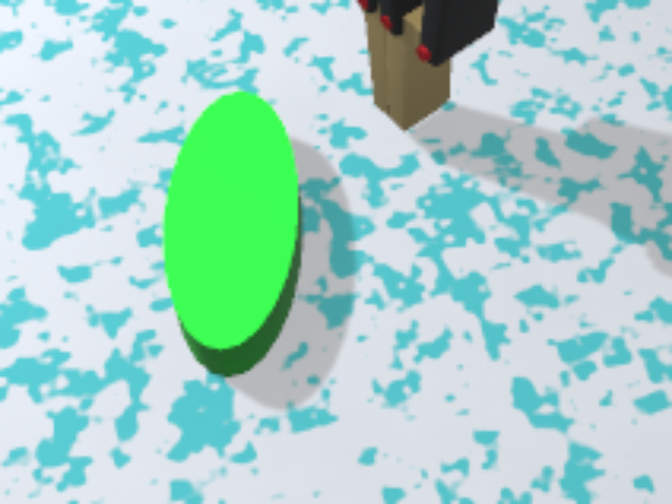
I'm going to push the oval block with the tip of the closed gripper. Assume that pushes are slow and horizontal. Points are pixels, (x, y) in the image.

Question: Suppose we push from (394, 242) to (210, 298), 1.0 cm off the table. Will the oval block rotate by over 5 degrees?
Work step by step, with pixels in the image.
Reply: In the image, it goes mostly left.
The center of mass is at (234, 227). Projected to the push's height, it's at (233, 222).
The push's line passes below the center of mass.
Pushing left, below the center of mass, turns it clockwise.
Answer: Yes
